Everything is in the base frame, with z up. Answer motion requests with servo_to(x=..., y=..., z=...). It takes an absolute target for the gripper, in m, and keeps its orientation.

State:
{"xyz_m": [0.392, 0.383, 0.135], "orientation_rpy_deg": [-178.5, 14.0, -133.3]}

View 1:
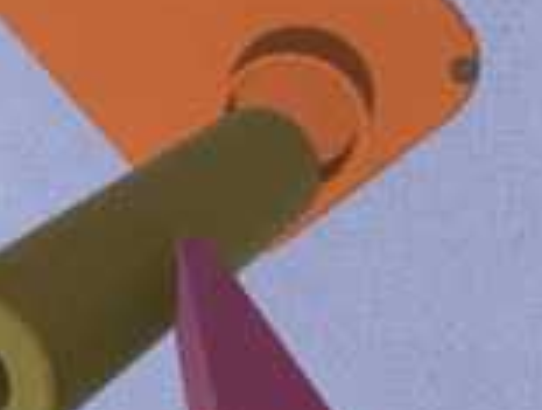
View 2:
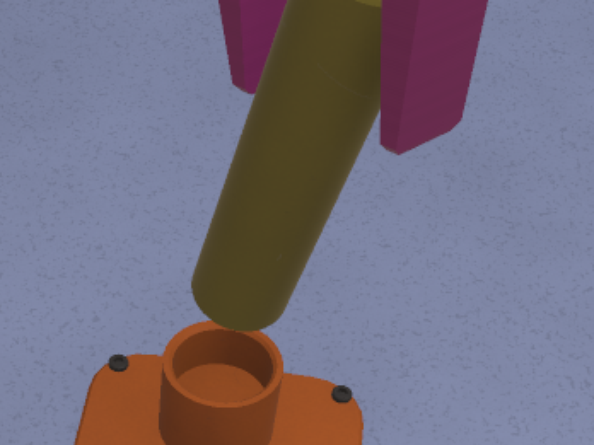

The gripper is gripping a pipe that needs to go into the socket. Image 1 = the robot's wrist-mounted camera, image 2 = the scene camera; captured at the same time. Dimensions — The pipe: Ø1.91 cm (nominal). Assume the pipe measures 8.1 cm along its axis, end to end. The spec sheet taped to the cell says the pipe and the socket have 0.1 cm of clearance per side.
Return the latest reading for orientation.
[-178.5, 14.0, -133.3]
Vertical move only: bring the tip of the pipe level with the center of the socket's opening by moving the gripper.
servo_to(x=0.392, y=0.383, z=0.112)
